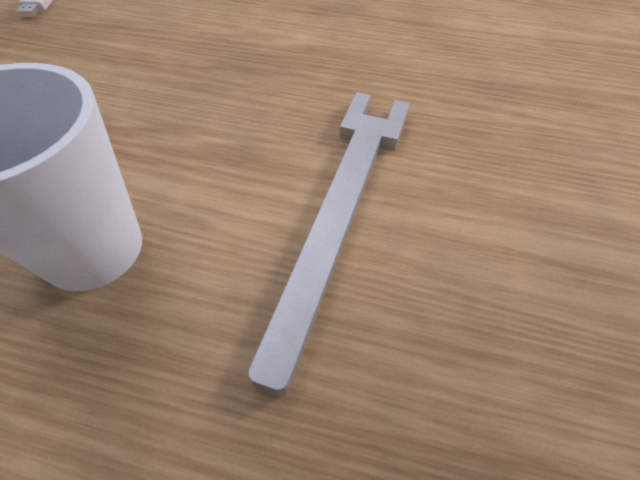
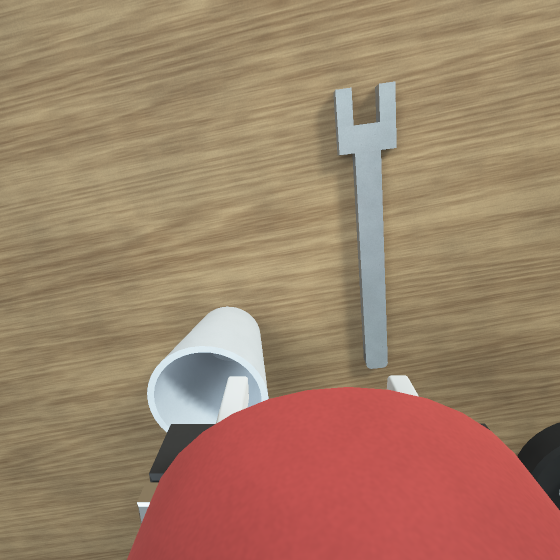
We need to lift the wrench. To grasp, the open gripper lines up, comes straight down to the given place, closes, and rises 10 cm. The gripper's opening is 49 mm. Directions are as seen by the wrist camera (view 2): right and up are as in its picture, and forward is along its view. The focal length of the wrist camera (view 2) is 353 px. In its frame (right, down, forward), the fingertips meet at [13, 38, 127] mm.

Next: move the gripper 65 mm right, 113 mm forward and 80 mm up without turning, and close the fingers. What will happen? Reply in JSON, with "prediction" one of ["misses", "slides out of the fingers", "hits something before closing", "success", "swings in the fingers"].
{"prediction": "hits something before closing"}

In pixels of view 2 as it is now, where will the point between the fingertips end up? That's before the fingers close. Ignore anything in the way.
[394, 217]

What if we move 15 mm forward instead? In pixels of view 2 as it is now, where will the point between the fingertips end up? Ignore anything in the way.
[313, 374]

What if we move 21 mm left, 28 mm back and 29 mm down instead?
[252, 520]

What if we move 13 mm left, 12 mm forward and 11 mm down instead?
[279, 405]

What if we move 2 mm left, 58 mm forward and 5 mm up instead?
[301, 342]
